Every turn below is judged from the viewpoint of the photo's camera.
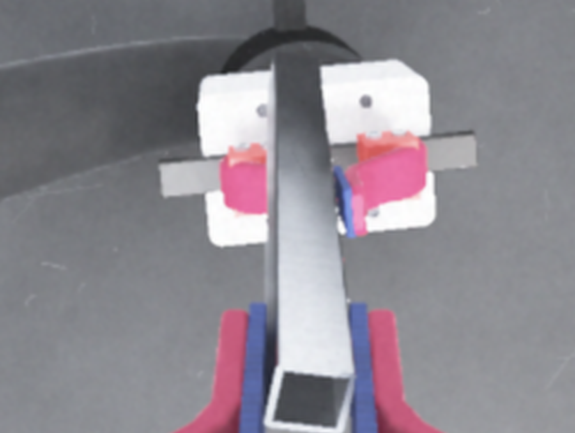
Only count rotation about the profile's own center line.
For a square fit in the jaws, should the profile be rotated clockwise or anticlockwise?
Anticlockwise
